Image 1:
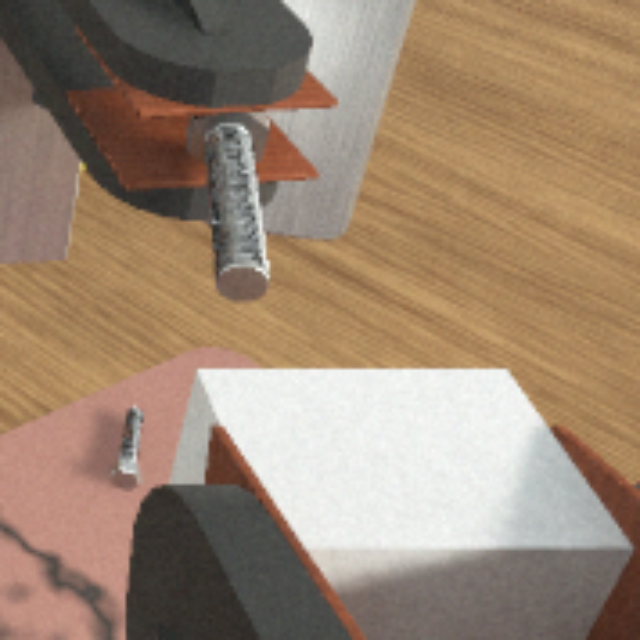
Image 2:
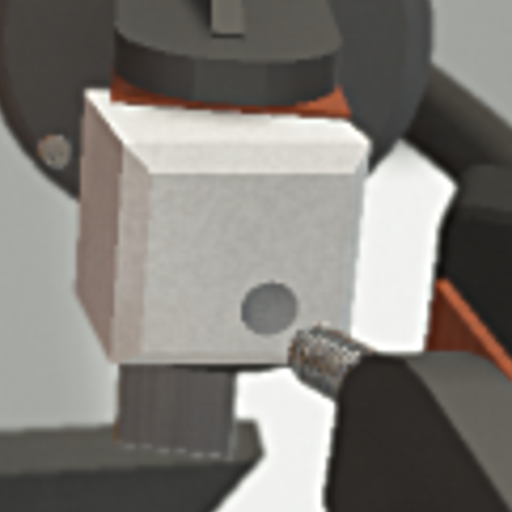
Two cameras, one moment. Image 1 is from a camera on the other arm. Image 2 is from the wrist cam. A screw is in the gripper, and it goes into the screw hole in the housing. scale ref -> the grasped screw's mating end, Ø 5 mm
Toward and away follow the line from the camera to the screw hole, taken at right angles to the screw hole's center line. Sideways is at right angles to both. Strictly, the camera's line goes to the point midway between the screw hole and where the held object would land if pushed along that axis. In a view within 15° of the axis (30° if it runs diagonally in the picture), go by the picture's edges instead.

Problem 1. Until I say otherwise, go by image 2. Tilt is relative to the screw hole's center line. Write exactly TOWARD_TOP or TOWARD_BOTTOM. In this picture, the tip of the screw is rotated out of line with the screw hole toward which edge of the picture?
TOWARD_BOTTOM
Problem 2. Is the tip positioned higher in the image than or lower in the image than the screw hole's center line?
Higher
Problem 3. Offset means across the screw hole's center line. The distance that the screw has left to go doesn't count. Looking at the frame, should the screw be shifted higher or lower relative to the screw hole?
Lower
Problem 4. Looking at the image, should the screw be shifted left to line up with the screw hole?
No
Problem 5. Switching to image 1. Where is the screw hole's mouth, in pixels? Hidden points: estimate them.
(254, 434)
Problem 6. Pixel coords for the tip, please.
(242, 284)
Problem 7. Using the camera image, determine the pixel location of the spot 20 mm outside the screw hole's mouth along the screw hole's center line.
(180, 269)
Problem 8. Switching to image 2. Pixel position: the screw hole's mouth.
(269, 309)
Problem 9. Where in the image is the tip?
(318, 355)
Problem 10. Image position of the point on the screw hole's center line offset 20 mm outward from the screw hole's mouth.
(356, 421)
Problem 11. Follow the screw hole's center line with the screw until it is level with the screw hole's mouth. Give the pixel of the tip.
(214, 225)
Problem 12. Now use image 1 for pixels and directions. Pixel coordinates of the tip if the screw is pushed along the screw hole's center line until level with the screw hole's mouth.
(343, 486)
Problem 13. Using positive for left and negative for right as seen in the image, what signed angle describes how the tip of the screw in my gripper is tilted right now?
13°
